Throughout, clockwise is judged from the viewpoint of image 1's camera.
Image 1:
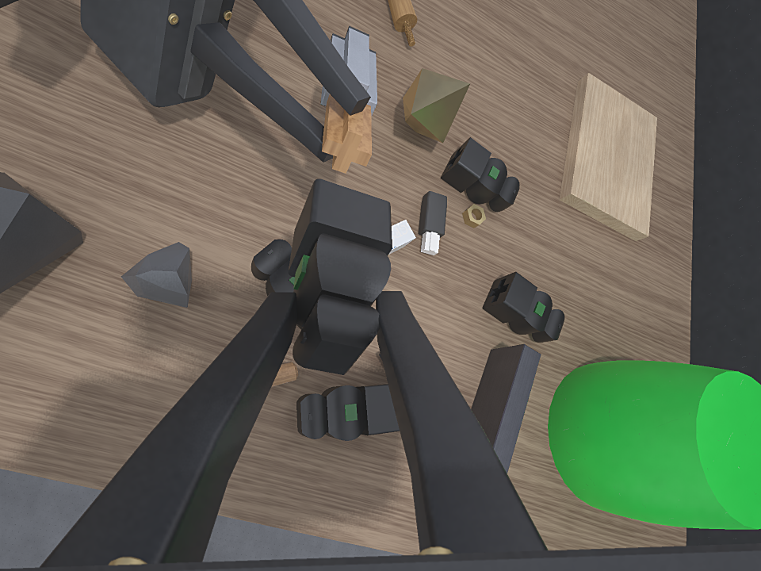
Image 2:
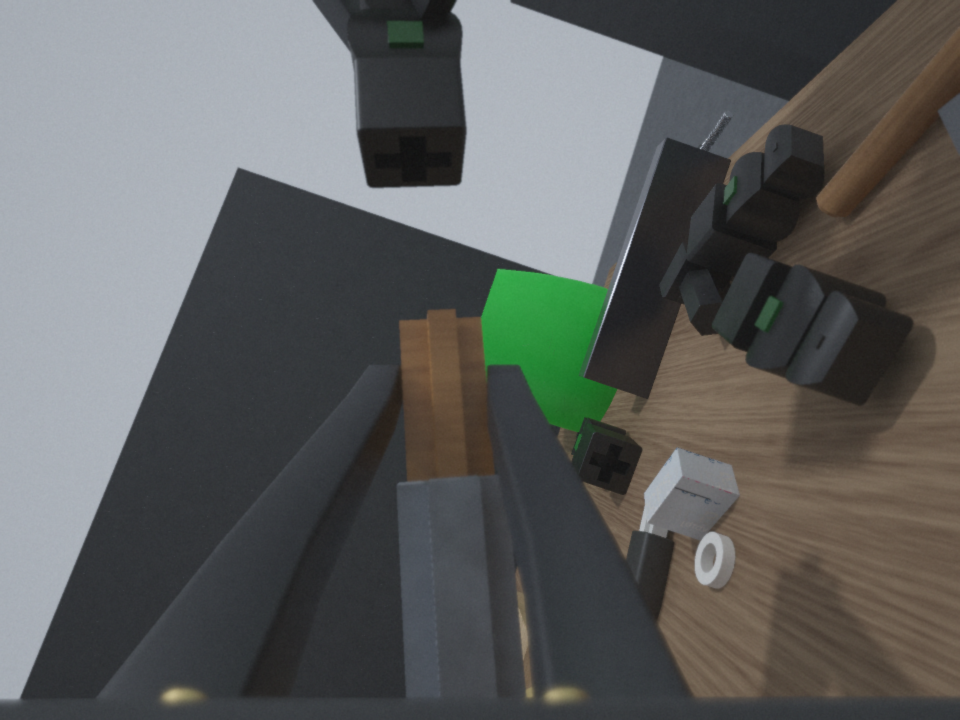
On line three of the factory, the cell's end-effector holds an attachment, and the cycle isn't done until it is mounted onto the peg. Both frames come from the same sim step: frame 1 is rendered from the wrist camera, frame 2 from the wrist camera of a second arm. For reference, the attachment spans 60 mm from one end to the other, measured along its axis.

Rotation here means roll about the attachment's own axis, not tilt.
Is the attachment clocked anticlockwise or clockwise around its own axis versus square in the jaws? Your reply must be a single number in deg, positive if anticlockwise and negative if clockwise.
-22.8
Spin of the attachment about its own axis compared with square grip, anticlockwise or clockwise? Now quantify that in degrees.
22.8 degrees clockwise
